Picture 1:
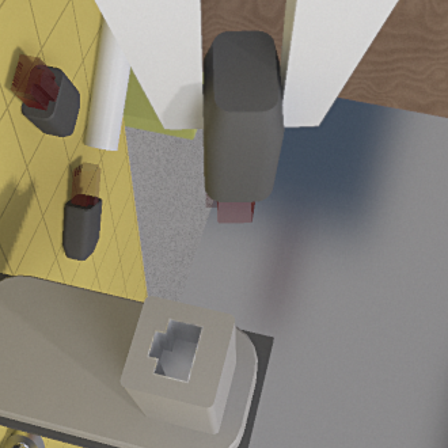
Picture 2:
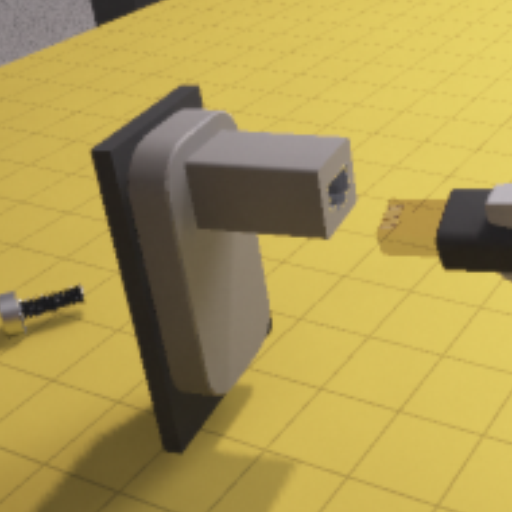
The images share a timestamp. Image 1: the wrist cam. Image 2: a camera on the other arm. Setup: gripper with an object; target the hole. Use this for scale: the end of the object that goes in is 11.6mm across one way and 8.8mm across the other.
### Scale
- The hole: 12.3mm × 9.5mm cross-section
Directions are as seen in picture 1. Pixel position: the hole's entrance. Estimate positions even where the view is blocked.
[178, 350]

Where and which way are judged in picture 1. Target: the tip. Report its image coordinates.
[233, 196]

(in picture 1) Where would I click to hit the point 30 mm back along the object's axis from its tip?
[241, 106]

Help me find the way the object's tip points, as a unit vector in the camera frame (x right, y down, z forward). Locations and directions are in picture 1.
[-0.01, 0.34, 0.94]

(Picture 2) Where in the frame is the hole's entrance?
[338, 187]

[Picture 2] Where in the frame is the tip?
[386, 226]

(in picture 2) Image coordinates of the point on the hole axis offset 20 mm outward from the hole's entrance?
[410, 192]

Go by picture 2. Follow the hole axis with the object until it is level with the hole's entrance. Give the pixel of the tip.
[292, 219]

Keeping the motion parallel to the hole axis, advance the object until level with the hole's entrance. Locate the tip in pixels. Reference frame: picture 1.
[234, 245]

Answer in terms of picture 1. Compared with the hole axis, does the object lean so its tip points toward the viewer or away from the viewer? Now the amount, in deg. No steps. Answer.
Away, 1°

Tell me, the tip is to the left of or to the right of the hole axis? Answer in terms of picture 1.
Right

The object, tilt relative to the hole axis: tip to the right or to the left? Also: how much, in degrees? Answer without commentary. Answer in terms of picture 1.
Left, 3°

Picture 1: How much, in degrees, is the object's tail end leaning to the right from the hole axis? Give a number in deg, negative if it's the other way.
3

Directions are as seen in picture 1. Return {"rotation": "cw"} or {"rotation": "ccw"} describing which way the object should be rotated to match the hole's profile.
{"rotation": "cw"}

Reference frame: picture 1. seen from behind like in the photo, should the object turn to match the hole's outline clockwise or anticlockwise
clockwise

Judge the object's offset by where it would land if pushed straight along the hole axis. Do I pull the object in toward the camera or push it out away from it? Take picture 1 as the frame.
Pull it in toward the camera, 22.5 mm.

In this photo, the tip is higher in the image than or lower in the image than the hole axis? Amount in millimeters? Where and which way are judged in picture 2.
Lower, 8.6 mm

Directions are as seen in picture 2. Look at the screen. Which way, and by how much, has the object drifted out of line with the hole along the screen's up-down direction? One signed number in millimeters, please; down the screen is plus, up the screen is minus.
+8.6 mm
